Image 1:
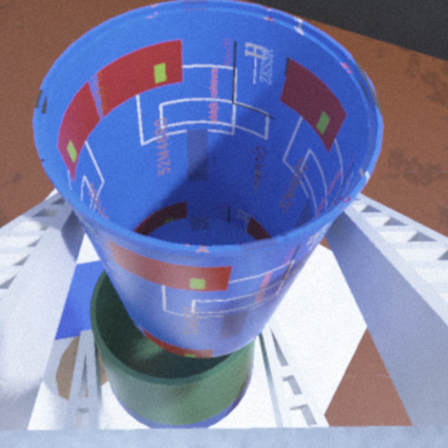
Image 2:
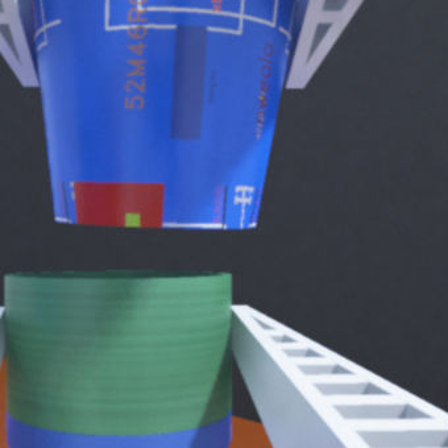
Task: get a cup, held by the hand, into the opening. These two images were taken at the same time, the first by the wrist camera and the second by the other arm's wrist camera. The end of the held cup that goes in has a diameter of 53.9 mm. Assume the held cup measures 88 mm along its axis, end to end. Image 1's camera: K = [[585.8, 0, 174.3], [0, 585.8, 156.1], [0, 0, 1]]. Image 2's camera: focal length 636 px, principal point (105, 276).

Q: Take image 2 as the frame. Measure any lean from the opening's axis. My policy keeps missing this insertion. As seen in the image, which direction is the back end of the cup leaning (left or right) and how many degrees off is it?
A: Right, 2 degrees

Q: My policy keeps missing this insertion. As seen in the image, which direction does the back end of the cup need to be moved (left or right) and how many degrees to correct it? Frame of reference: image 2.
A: Left, 2 degrees

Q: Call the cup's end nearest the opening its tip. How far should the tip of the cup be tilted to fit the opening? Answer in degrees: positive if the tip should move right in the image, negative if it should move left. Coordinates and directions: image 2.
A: +2°

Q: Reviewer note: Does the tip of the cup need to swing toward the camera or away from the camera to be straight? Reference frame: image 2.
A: The tip needs to swing 5° toward the camera.

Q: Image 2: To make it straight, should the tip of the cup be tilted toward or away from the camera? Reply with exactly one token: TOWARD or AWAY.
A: TOWARD

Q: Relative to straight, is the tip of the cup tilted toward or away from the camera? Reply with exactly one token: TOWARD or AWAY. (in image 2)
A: AWAY

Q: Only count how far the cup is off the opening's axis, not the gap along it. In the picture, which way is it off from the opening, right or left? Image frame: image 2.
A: right

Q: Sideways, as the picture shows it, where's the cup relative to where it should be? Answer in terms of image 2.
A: Too far right

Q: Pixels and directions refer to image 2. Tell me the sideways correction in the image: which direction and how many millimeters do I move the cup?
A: Left, 10.1 mm

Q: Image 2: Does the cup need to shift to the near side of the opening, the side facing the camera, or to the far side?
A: far

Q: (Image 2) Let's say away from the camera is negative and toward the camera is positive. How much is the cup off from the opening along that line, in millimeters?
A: +1.1 mm

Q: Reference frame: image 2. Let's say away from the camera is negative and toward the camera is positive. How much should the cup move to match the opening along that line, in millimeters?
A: -1.1 mm
